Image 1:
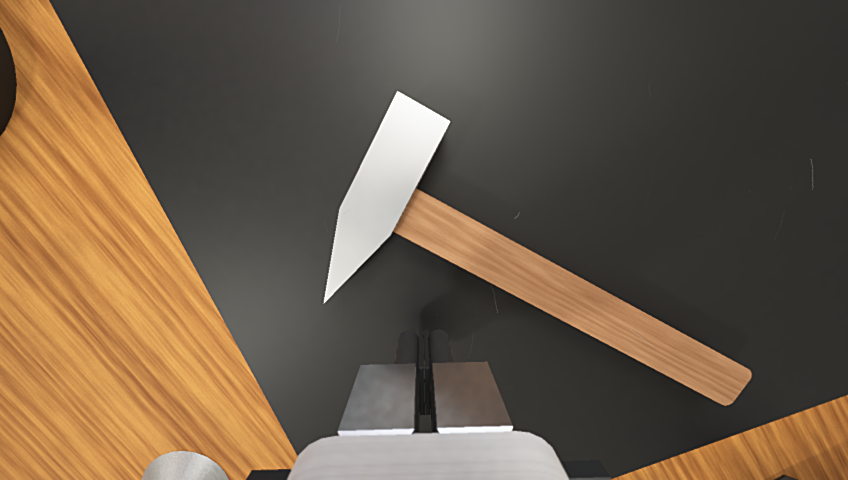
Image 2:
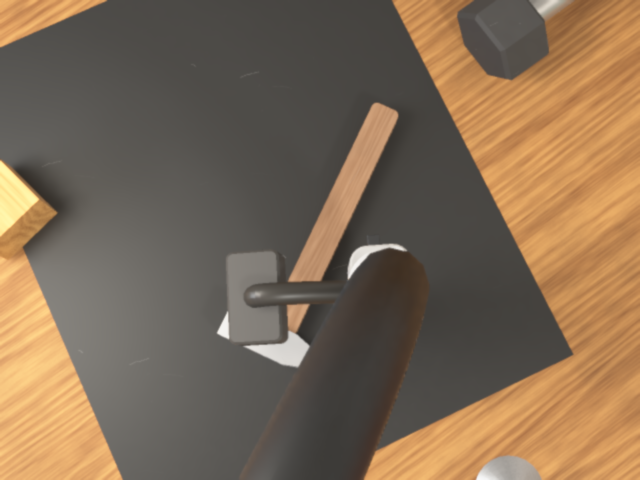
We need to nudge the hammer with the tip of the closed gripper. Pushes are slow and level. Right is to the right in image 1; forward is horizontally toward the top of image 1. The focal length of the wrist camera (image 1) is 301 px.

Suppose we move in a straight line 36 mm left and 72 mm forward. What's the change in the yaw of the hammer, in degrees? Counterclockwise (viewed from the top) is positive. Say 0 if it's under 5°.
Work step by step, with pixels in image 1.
The push goes from (423, 348) to (345, 203).
In image 1, it goes mostly up.
The center of mass is at (408, 204).
The push's line passes left of the center of mass.
Pushing up, left of the center of mass, turns it clockwise.
Answer: -37
